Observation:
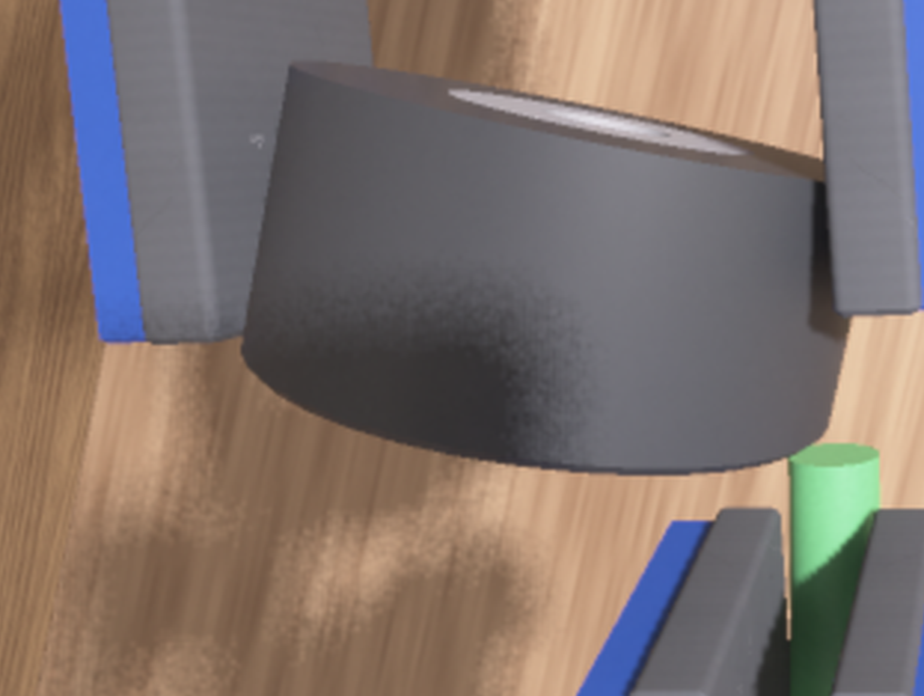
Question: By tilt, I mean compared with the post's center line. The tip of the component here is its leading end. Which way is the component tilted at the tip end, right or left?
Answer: Left

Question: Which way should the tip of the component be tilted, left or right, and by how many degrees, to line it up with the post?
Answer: Right, 12 degrees

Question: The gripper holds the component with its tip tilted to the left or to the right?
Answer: The tip is tilted to the left.

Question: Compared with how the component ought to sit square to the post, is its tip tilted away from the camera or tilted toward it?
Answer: Away from the camera

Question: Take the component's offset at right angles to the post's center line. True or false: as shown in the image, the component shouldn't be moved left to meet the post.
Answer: True

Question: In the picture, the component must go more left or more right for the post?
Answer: More right

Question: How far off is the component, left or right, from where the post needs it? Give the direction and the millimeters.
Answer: 23.6 mm left

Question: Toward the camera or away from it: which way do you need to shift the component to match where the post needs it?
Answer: Away

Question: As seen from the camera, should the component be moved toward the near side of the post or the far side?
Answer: far
